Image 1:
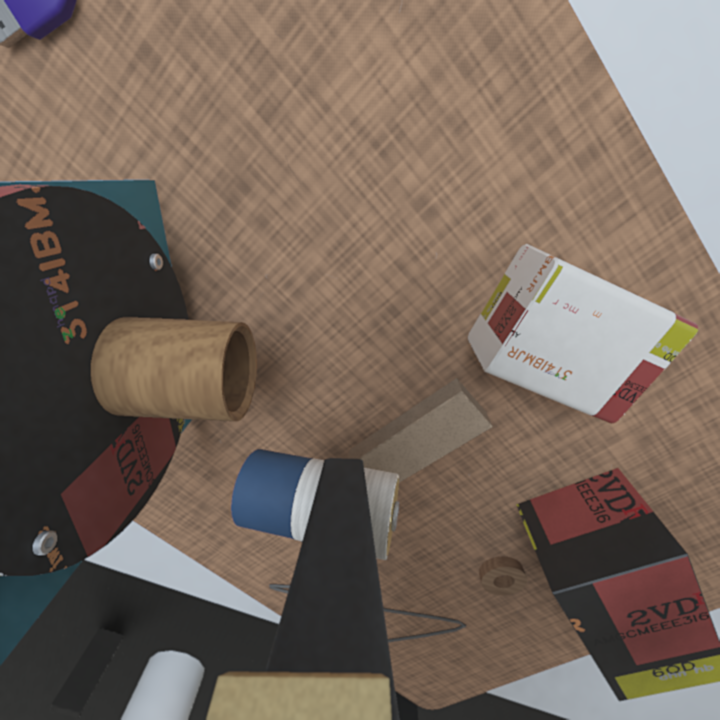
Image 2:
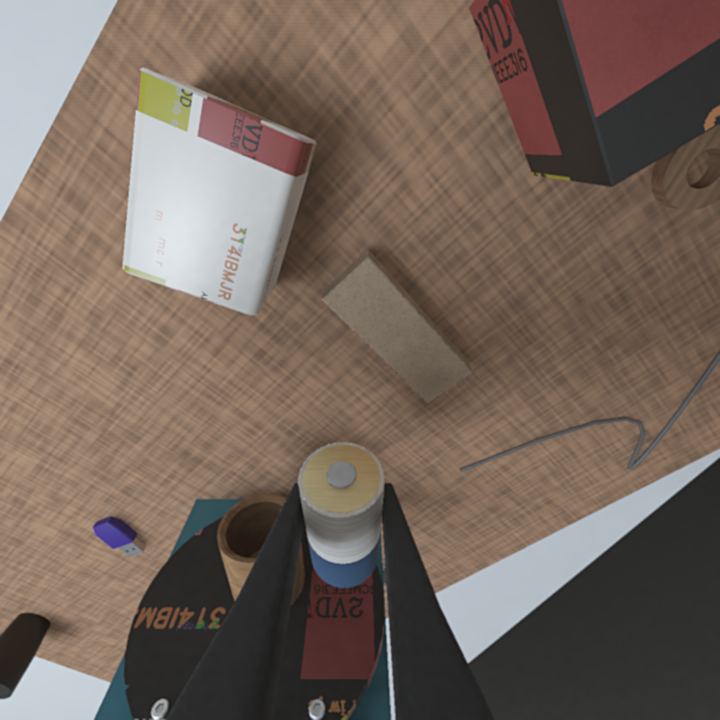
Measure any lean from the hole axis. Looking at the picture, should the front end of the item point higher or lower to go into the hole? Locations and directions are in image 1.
lower
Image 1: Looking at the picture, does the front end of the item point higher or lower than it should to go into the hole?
higher
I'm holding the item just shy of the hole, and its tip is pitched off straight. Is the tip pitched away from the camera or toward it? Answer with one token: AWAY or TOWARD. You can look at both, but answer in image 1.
AWAY
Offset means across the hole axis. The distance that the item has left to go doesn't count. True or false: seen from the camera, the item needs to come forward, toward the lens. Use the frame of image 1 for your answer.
True
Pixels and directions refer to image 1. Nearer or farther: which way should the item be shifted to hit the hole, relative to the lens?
Nearer
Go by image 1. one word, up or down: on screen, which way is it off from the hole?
down
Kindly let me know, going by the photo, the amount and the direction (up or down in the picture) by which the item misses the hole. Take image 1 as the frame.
Down, 38.3 mm
